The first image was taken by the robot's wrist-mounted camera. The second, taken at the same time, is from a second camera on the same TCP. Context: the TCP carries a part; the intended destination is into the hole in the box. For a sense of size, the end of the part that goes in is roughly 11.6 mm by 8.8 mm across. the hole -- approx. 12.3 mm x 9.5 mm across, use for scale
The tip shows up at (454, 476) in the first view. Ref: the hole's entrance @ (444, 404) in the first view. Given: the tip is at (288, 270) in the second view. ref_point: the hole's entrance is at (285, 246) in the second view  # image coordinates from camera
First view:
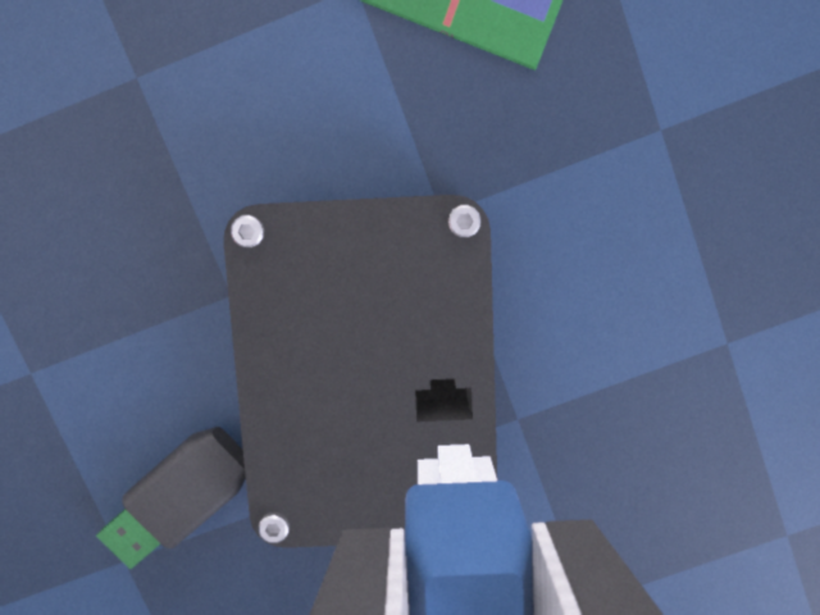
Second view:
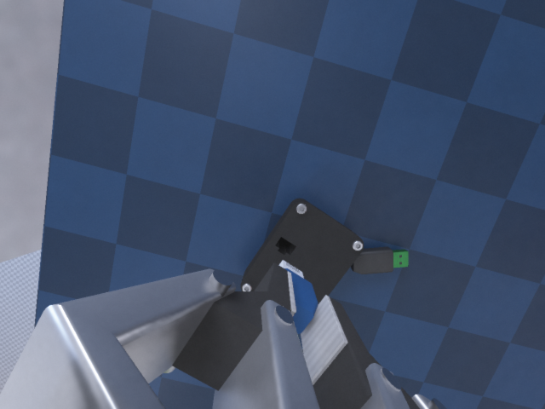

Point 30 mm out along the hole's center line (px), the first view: (452, 462)
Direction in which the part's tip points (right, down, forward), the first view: [0.00, -0.17, 0.99]
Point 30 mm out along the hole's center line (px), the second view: (288, 266)
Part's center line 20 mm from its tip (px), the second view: (291, 294)
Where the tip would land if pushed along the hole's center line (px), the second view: (285, 245)
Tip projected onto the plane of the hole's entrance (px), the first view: (444, 405)
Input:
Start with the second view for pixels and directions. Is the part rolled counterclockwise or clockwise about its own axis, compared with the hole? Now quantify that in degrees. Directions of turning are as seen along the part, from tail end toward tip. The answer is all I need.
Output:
0°
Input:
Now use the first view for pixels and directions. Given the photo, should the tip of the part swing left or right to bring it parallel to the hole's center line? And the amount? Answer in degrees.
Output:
0°
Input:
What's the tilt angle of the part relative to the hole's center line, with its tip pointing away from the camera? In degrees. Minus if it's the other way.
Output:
0
